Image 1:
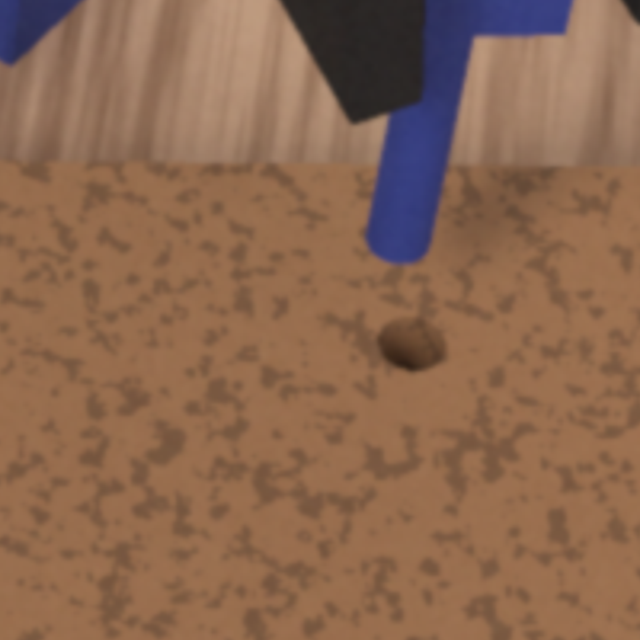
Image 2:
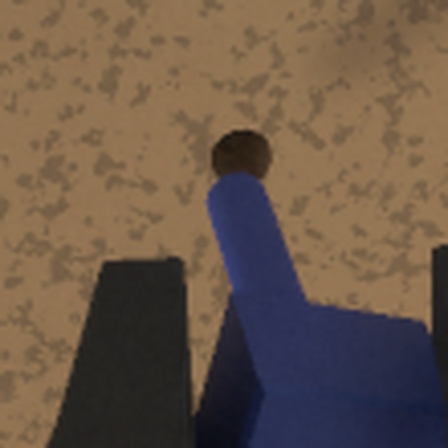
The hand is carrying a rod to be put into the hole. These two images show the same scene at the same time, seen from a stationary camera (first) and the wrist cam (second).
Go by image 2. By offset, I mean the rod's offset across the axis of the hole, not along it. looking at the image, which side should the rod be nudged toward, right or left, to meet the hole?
right
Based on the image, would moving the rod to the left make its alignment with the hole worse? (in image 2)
Yes
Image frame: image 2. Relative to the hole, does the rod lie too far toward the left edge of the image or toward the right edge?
It lies too far toward the left edge.
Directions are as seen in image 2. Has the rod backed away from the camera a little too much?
No
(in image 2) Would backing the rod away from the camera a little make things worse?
No
